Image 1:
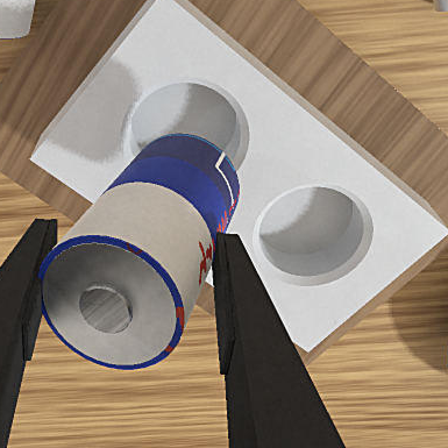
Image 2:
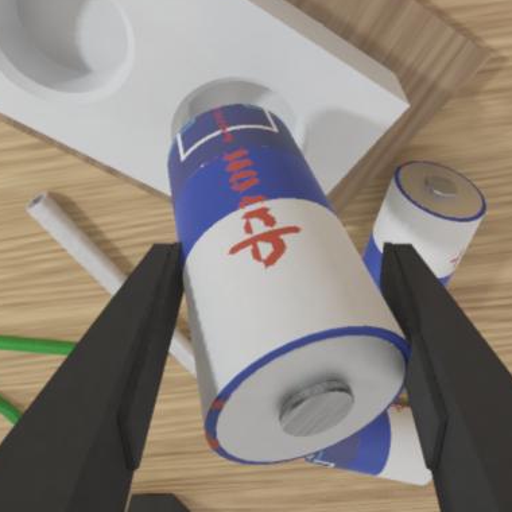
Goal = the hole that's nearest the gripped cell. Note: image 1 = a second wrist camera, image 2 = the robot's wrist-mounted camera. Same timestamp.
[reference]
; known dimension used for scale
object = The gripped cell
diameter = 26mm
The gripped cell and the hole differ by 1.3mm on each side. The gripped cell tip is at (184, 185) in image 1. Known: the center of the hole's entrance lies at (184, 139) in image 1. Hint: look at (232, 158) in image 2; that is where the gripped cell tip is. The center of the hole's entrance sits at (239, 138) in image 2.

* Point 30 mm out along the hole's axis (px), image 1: (188, 194)
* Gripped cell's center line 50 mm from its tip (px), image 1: (107, 306)
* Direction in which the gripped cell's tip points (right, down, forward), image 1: [0.29, -0.37, 0.88]
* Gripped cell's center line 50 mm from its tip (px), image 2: (315, 403)
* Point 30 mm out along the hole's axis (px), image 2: (227, 228)
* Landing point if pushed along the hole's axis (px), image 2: (238, 120)
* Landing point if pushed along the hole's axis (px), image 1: (183, 158)

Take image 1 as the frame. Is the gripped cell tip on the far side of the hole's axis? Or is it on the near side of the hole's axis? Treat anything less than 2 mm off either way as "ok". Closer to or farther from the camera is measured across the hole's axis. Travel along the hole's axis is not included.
Far side

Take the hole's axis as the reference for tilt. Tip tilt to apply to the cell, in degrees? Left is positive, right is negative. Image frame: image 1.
+16.1°

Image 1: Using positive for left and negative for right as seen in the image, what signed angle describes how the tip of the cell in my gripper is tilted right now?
-16.1°

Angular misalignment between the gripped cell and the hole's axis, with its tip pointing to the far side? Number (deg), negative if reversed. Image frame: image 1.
3.7
